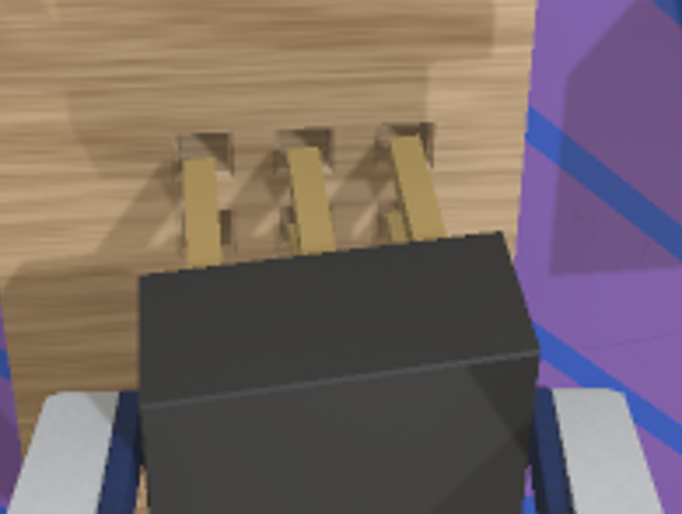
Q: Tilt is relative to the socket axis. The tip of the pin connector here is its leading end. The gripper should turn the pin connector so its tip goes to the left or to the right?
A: So the tip goes to the right.
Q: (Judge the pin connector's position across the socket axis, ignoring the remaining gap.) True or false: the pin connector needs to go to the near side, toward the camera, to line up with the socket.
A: False
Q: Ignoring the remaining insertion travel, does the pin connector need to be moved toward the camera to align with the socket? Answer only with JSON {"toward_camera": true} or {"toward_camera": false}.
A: {"toward_camera": false}
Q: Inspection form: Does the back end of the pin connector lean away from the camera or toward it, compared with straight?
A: The back end leans 2° away from the camera.
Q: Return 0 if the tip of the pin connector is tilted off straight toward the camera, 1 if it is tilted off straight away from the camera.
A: 0
